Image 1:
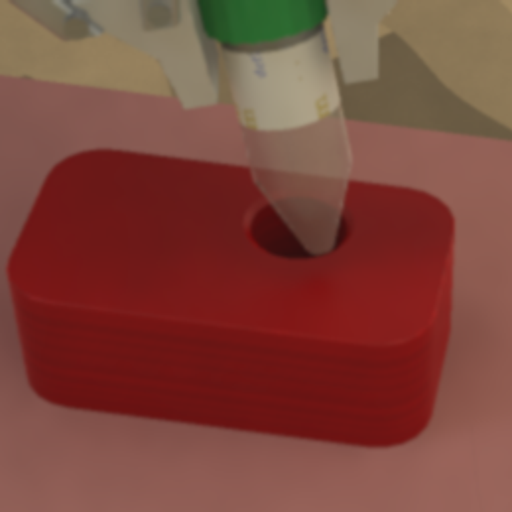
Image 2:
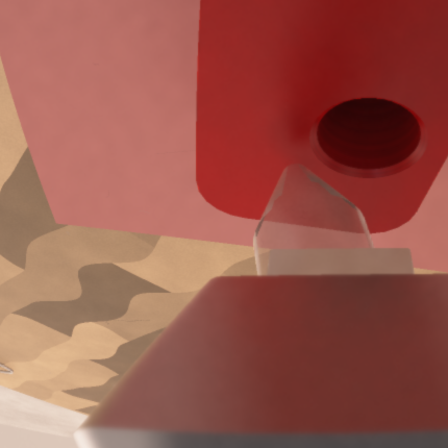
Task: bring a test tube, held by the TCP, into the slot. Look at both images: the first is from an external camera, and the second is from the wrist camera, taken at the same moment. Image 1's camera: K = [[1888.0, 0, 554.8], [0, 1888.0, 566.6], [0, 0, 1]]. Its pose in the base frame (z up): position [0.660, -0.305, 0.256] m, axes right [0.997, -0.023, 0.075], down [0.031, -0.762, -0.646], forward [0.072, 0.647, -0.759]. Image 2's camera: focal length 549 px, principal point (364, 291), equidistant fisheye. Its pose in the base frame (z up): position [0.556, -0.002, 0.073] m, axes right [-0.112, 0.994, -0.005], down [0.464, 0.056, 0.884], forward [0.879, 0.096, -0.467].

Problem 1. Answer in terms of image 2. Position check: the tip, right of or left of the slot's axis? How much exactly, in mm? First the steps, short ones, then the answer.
Tip at (294, 173), slot at (368, 140)
Gap along the axis ≈ 5.0 mm
Pushed straight in, it lands at (296, 154)
Its miss has a component of 71.1 px left
Scale that way ≈ 5.09 px/mm
Offset = 71.1 / 5.09 = 14.0 mm
Final answer: Left, 14.0 mm
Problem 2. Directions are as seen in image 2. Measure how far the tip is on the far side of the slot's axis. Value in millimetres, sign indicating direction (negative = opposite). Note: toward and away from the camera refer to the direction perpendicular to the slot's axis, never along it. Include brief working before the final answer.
Image 2: tip at (294, 173), slot at (368, 140)
Image 1: tip at (320, 248), slot at (298, 223)
Let g be the gap along the axis, d the offset away from image 2's camera, and s the offset to the right in image 2
s ≈ -14.0 mm
In image 2 it looks 6.3 mm out along the axis: 0.72 g + 0.69 d + 0.06 s = 6.3
In image 1 it looks 4.2 mm across the axis (right is positive): 1.0 d + 0.06 s = 4.2
Solving: g = 5.1 mm, d = 5.0 mm
Final answer: 5.0
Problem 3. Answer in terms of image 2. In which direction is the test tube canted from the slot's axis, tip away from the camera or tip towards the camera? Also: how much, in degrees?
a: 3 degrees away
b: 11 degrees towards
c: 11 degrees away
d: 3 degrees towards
c
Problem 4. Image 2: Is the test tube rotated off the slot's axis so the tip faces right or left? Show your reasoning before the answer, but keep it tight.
Tip at (294, 173)
10 mm back along its center line: (302, 207)
If it were straight, that would be at (290, 214)
The difference has a component of 12.3 px right
At about 5.44 px/mm, that's 12.3 / 5.44 = 2.3 mm
Its rear end leans asin(2.3 / 10) = 13° that way, so its tip points left
Final answer: Left
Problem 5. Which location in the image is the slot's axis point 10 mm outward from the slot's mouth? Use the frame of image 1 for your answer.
(297, 184)
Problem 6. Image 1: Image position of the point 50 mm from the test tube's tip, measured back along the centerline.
(266, 9)
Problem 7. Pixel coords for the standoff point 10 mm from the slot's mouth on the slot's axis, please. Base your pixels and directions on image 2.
(368, 180)
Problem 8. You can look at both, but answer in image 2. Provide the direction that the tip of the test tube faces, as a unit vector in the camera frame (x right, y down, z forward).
[-0.24, -0.77, 0.60]
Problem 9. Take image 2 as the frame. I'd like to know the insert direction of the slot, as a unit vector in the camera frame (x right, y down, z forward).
[0.01, -0.88, 0.47]
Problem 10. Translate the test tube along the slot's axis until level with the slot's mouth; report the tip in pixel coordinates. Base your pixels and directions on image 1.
(321, 267)
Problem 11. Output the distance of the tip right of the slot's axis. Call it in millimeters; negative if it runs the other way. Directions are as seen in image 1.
4.3
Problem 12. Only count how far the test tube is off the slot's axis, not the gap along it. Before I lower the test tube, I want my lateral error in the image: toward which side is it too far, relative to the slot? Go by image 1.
The right.
